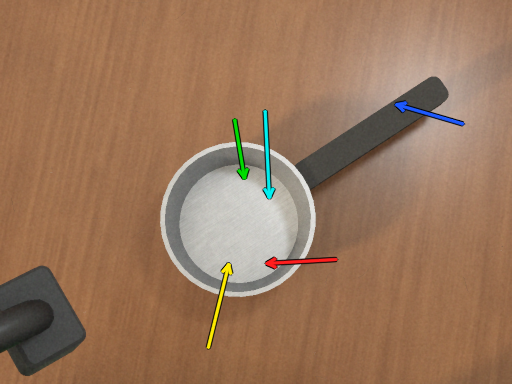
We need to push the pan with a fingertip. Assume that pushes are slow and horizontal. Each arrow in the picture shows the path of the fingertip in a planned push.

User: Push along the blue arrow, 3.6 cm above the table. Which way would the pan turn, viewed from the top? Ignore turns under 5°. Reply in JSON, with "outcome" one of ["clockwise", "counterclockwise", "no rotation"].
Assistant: {"outcome": "counterclockwise"}
